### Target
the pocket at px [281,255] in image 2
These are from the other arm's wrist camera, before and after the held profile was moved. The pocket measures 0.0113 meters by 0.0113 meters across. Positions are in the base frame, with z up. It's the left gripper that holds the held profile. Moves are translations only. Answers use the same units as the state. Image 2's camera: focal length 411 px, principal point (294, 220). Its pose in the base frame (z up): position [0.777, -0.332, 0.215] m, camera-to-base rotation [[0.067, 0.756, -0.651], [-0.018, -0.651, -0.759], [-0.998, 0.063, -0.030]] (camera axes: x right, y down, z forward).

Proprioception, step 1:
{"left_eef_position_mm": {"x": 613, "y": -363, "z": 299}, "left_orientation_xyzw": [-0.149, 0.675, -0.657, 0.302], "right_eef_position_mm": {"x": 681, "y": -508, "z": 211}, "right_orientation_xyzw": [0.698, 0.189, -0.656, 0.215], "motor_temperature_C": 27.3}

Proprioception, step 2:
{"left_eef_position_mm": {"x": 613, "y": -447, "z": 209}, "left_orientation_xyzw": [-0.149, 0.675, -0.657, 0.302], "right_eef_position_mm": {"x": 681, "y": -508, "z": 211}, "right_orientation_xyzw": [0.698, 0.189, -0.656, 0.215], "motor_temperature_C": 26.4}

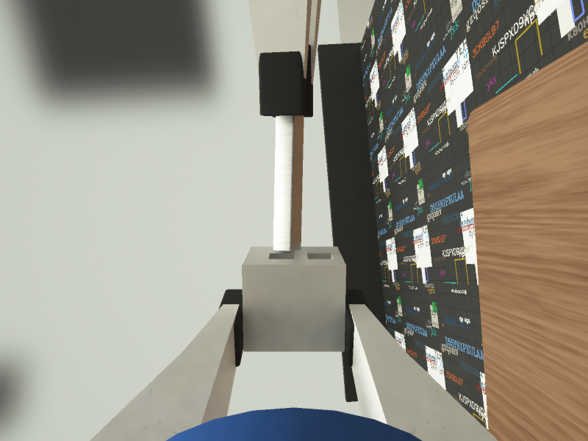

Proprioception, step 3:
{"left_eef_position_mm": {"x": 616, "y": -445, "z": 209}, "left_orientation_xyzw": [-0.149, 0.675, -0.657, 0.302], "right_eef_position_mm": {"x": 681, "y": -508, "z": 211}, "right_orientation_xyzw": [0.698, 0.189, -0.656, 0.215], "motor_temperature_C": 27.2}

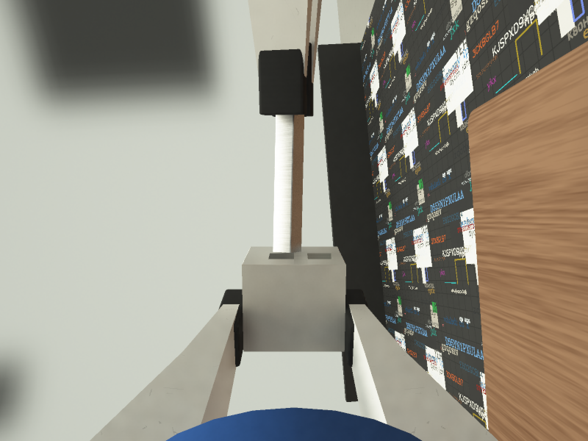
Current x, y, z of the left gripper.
{"x": 616, "y": -445, "z": 209}

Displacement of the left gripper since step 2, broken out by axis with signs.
{"x": 3, "y": 2, "z": 0}

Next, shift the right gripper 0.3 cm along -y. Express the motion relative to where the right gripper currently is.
{"x": 0, "y": -3, "z": 0}
